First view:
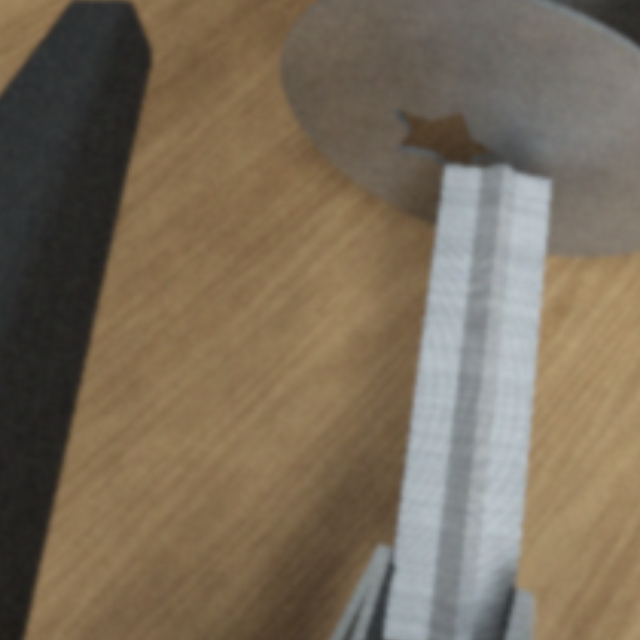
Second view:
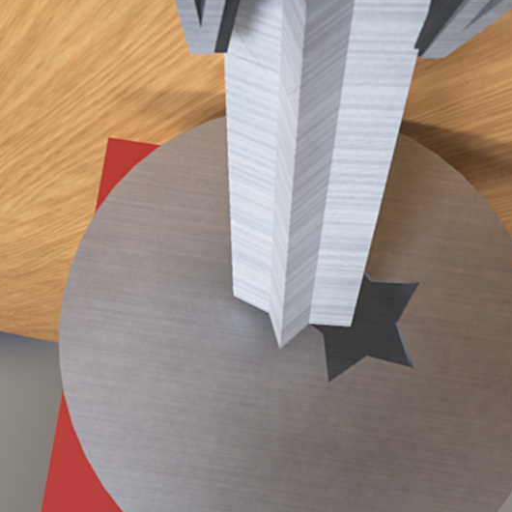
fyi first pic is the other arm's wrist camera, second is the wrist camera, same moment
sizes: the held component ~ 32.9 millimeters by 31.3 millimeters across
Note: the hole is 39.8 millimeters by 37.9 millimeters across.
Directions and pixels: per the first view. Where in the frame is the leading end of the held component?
(496, 176)

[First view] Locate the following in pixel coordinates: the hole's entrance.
(443, 142)

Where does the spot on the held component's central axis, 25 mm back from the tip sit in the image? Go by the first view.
(487, 257)

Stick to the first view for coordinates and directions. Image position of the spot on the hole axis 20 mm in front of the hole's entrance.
(423, 195)

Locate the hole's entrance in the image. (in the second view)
(357, 315)

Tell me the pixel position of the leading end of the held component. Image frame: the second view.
(295, 293)

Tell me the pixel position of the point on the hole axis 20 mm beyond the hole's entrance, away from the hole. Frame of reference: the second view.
(377, 305)

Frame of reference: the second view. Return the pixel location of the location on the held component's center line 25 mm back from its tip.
(300, 249)

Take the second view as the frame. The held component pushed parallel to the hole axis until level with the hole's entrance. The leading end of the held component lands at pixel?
(291, 297)

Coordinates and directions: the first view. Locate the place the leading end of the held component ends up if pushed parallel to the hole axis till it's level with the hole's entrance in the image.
(501, 161)

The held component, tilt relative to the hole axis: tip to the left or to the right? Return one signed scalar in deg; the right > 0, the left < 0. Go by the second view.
7

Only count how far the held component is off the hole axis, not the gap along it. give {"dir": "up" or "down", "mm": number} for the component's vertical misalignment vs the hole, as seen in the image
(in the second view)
{"dir": "up", "mm": 5.3}

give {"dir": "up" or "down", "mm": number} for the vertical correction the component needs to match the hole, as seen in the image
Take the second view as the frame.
{"dir": "down", "mm": 5.3}

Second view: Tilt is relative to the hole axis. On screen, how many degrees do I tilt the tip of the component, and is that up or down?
18°, up

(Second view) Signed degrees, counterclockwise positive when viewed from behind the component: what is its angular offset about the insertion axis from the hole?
+8

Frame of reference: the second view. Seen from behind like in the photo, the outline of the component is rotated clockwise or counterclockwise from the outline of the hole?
counterclockwise

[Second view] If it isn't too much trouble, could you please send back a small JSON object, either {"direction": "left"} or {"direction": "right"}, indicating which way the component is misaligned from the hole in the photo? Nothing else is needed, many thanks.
{"direction": "left"}

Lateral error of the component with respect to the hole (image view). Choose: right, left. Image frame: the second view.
Left

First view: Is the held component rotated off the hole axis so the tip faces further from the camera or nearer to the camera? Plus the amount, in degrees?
nearer, 15 degrees
